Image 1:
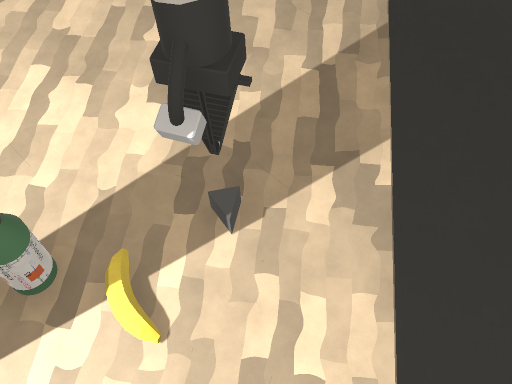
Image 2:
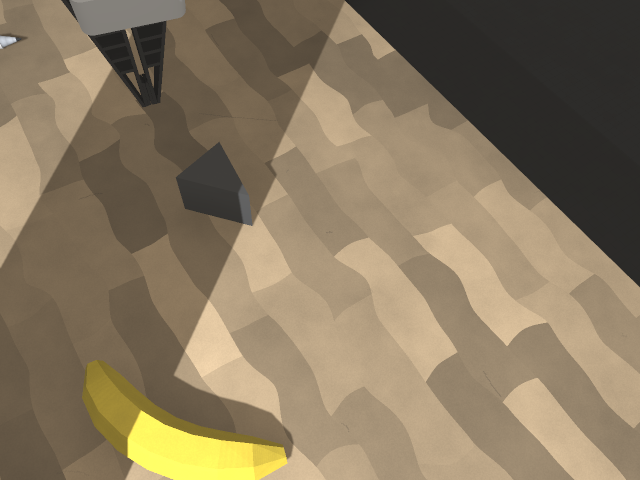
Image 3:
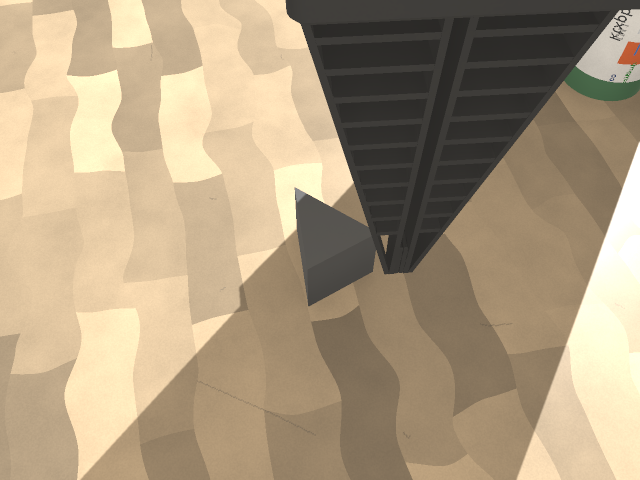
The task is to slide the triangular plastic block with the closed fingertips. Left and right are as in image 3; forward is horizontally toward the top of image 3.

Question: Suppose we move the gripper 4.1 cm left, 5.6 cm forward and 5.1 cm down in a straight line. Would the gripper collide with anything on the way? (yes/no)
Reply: yes
